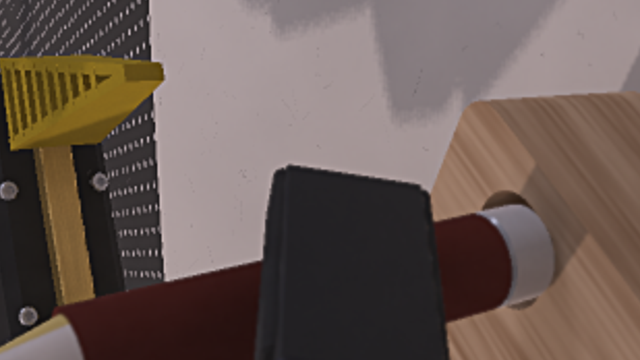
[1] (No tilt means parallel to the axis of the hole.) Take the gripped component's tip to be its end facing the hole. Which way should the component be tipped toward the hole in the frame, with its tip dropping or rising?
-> dropping

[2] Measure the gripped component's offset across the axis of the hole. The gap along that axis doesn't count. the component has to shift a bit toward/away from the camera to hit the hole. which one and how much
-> away, 5.5 mm

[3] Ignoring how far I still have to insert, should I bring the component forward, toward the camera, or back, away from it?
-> I should bring it back.

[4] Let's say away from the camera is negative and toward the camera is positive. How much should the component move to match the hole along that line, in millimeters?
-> -5.5 mm

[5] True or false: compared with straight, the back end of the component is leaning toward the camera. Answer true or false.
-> true
